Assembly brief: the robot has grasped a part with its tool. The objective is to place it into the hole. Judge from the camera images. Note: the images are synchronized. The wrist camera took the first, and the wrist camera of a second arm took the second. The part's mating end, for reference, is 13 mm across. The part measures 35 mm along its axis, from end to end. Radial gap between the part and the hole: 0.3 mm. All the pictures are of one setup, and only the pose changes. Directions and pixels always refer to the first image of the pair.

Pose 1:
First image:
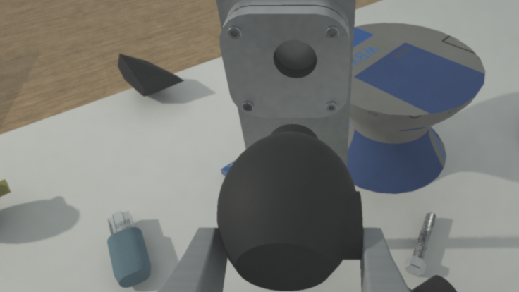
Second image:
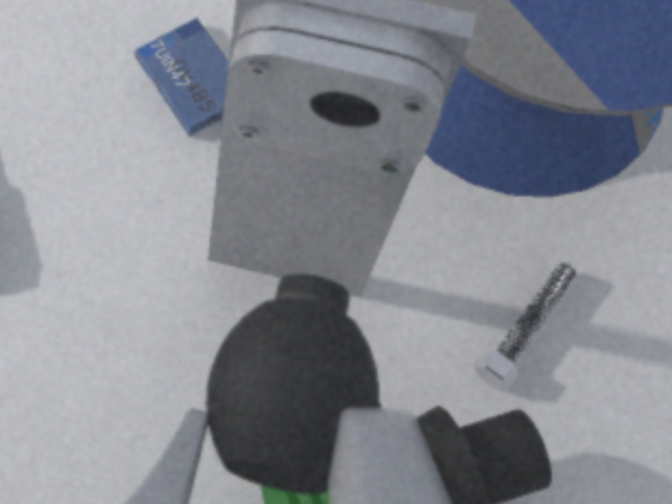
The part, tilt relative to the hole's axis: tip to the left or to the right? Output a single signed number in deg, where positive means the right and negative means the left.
-1
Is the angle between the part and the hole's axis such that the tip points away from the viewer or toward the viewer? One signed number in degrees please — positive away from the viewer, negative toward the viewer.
0
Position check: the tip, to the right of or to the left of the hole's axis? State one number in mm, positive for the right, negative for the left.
2.2
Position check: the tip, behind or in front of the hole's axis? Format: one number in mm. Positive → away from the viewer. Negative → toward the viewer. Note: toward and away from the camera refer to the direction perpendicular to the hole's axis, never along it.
2.3
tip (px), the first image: (293, 142)
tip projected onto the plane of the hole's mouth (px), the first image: (301, 66)

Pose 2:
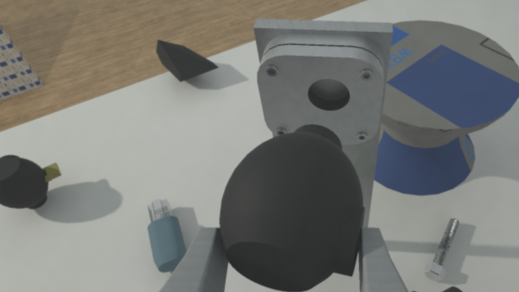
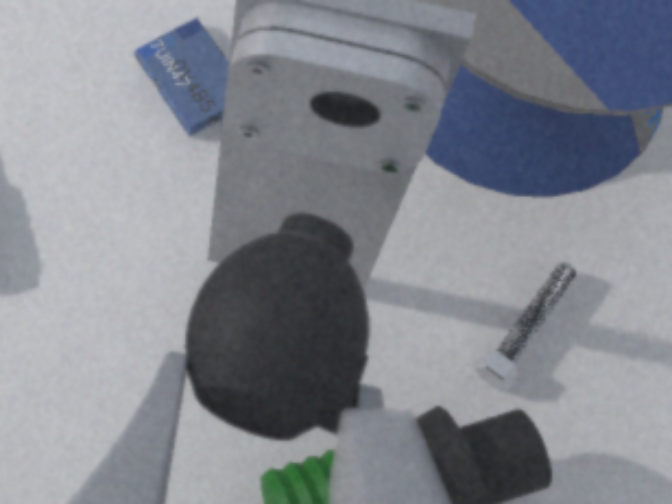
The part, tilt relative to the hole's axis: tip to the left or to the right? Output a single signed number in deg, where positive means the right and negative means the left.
9
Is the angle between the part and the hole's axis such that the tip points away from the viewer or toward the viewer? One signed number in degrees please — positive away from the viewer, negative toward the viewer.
3
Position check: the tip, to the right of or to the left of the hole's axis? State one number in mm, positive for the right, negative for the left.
-1.3
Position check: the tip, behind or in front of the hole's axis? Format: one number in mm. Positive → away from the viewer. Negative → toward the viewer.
-10.9
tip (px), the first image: (317, 143)
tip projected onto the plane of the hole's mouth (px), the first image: (328, 67)
